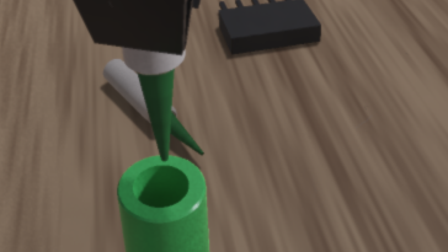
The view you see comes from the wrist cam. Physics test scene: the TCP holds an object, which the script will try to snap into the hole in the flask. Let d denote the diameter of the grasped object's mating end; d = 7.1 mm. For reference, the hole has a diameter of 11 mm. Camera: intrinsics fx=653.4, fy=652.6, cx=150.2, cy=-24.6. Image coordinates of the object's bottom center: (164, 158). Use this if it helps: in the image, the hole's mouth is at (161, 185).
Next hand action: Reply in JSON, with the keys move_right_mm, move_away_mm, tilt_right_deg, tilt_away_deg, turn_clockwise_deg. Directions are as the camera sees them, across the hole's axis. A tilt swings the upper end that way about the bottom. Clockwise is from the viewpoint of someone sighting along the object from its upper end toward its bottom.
{"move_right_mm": -1.2, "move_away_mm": 1.2, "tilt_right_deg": 0, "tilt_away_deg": 0, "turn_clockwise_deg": 0}
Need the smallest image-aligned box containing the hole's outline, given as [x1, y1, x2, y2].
[133, 165, 189, 207]
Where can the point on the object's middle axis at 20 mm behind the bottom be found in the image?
(155, 72)
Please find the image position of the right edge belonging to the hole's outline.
(189, 182)
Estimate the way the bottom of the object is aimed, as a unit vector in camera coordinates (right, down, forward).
[0.09, 0.88, 0.47]
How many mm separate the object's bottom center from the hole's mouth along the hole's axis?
7.9 mm
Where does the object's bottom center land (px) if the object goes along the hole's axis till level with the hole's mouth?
(167, 189)
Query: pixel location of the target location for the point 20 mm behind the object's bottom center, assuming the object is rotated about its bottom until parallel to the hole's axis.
(156, 72)
